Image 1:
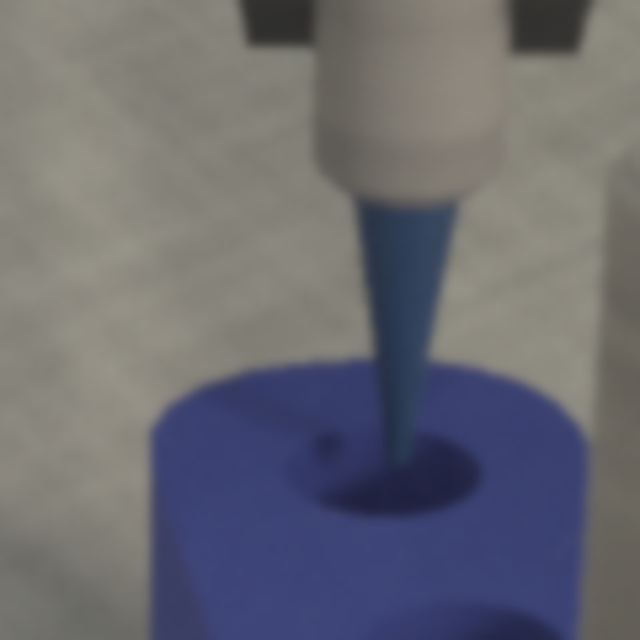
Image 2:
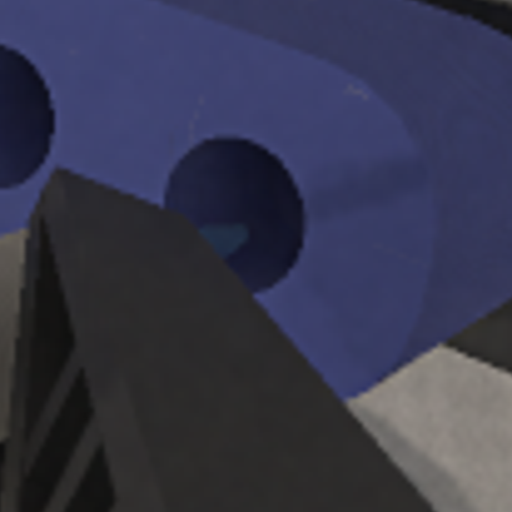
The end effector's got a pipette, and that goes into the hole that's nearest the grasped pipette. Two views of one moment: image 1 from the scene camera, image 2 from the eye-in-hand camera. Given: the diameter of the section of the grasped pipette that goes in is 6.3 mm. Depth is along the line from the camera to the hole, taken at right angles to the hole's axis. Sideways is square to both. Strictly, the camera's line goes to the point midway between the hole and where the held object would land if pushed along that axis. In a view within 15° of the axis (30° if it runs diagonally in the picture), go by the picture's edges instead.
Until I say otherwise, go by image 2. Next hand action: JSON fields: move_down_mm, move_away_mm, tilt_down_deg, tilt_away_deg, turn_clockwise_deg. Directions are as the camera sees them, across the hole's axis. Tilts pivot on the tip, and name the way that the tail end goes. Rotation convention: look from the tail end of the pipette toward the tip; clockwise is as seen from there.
{"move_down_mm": -1.3, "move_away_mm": 0.1, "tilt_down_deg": 0, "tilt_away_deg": 0, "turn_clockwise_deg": 0}
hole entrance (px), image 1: (383, 471)
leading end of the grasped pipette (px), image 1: (397, 460)
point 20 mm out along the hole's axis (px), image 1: (394, 138)
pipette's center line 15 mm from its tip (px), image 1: (405, 213)
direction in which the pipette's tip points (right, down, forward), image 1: [-0.01, 0.81, 0.58]
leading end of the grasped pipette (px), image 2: (239, 233)
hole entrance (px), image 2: (233, 215)
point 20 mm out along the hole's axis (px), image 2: (88, 272)
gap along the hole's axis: 0.2 mm
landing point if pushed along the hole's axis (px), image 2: (240, 233)
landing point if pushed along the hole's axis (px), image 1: (397, 463)
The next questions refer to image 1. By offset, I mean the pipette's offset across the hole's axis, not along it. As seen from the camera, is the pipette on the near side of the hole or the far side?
far
